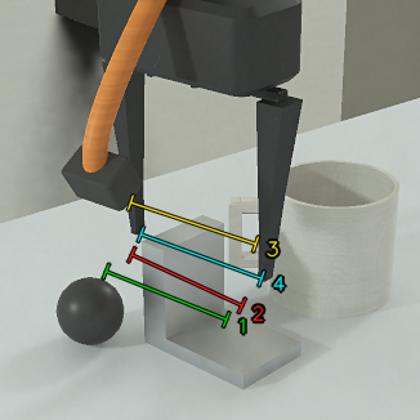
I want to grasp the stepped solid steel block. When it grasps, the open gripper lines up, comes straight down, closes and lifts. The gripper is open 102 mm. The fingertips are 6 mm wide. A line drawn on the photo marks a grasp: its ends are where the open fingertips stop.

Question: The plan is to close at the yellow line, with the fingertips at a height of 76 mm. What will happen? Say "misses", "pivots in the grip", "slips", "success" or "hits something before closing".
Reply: misses
